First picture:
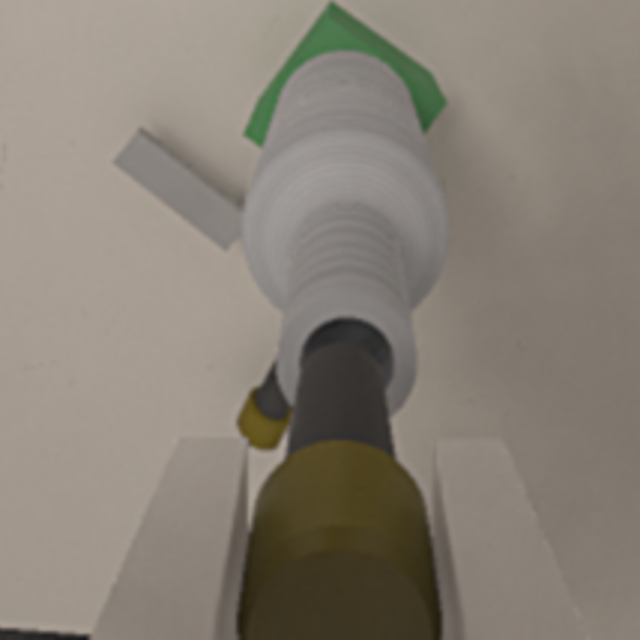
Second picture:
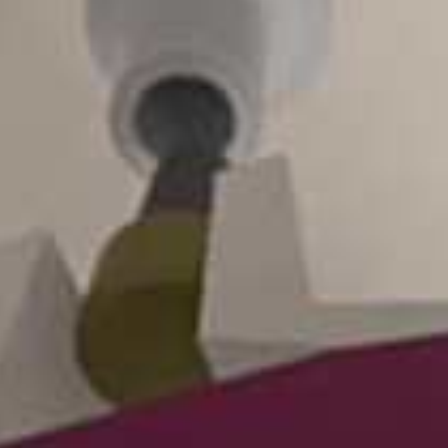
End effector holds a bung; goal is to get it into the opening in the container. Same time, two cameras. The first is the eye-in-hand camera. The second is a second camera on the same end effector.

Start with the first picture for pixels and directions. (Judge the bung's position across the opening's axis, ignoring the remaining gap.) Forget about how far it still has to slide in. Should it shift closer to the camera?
No

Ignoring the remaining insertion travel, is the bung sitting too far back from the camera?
No.

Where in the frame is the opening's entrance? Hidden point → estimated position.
[347, 363]

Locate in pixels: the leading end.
[340, 385]

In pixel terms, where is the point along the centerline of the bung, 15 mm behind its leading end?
[340, 493]

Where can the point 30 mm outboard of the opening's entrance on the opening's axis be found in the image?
[348, 587]

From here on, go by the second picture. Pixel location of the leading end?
[195, 188]

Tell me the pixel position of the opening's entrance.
[184, 122]

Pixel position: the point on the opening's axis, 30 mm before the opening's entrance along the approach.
[152, 266]

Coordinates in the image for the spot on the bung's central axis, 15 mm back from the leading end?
[182, 265]

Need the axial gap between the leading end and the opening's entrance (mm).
9.6

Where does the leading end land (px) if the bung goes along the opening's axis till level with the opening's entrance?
[202, 148]

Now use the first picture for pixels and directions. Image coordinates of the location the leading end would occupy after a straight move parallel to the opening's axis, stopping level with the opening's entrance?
[341, 334]
